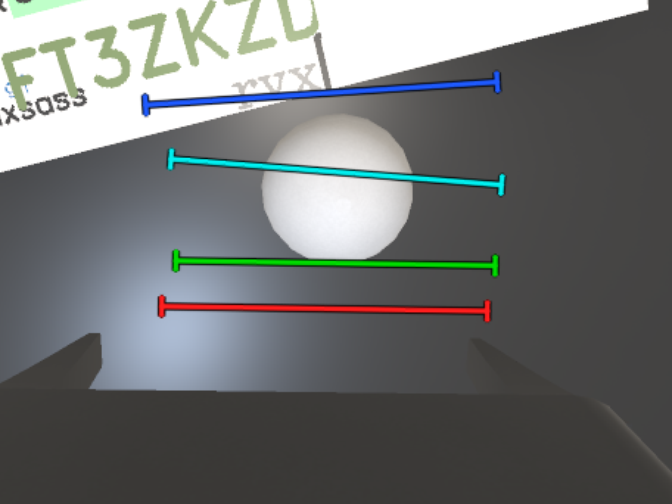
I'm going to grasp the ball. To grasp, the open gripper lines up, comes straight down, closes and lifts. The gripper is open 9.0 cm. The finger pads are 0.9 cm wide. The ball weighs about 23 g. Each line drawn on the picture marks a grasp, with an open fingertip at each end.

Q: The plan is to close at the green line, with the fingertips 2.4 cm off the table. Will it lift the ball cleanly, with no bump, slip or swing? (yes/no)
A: no
